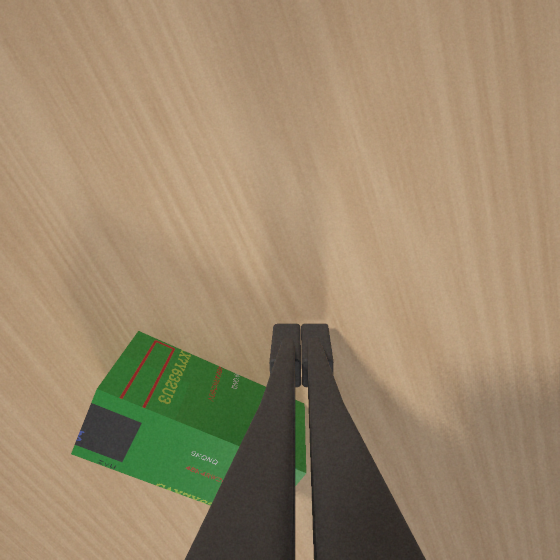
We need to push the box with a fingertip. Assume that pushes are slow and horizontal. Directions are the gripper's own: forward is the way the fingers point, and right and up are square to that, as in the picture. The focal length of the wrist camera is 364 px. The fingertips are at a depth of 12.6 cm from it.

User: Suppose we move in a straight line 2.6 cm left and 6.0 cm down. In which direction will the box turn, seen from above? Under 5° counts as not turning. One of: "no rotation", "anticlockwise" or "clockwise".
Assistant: clockwise

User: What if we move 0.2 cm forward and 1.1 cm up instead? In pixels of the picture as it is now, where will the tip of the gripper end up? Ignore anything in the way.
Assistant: (300, 303)

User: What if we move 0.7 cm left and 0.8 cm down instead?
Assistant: (280, 354)
